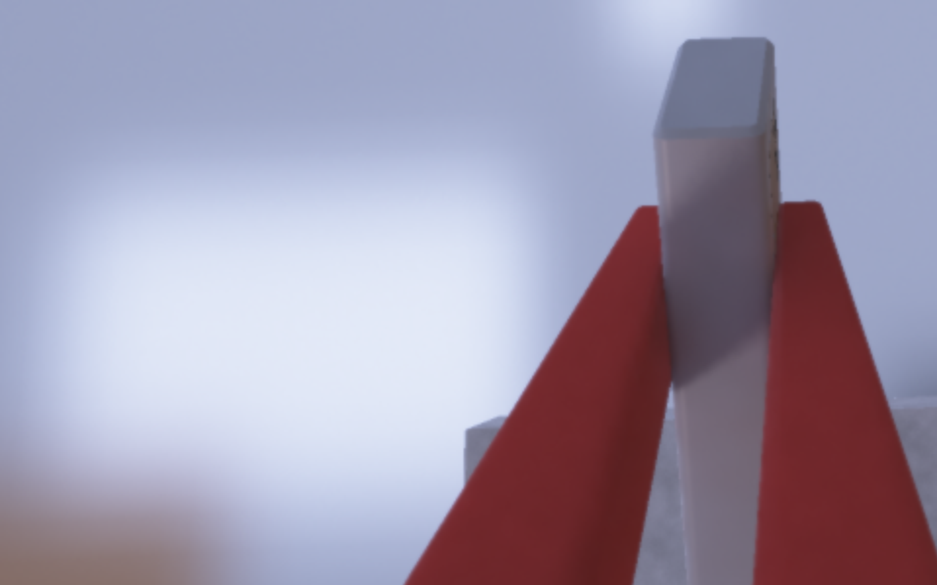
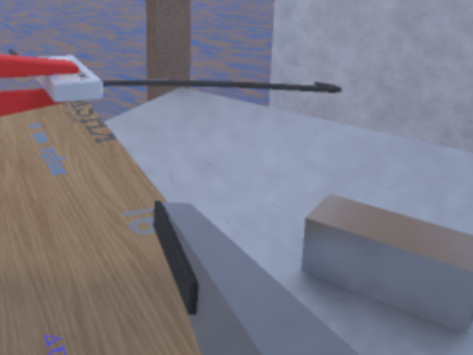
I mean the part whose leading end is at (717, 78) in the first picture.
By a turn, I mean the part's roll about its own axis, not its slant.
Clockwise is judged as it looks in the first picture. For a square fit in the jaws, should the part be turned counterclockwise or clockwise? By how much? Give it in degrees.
0°

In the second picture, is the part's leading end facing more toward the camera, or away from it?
Toward
